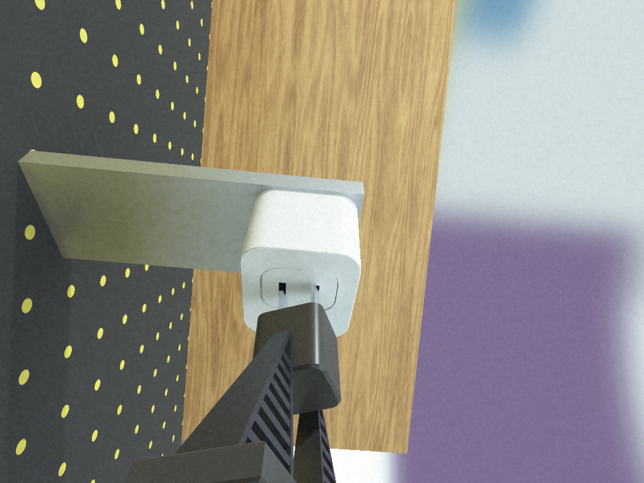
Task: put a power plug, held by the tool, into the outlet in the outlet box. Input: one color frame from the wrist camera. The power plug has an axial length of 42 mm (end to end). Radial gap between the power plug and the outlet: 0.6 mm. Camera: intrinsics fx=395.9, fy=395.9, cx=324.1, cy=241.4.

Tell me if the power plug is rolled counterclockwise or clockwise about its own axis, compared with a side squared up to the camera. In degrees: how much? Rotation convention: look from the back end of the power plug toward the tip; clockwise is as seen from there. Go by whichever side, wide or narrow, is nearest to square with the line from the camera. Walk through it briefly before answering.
Across its tip, its midline runs from (282, 296) to (317, 288)
Square to the camera, that would run from (280, 291) to (318, 292)
So it's rolled about 20° counterclockwise
Answer: 20 degrees counterclockwise

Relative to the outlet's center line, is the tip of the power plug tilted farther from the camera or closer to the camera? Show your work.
Tip at (299, 292)
30 mm back along its center line: (297, 359)
If it were straight, that would be at (293, 361)
The difference has a component of 2.5 px closer to the camera
At about 1.7 px/mm, that's 2.5 / 1.7 = 1.5 mm
Its back end leans asin(1.5 / 30) = 3° that way, so its tip points farther from the camera
Answer: farther

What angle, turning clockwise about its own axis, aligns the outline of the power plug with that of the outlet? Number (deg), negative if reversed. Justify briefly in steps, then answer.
Across its tip, its midline runs from (282, 296) to (317, 288)
Matched to the outlet, that would run from (280, 291) to (317, 292)
So it's rolled about 22° counterclockwise
Answer: +22
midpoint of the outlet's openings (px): (298, 290)
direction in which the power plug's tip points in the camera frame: [-0.03, -0.63, 0.78]
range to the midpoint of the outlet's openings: 15.4 cm
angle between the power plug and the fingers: 2 degrees
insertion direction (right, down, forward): [0.02, -0.66, 0.75]

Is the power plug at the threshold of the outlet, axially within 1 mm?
yes
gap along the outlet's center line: 0.7 mm
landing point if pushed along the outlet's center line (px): (299, 290)
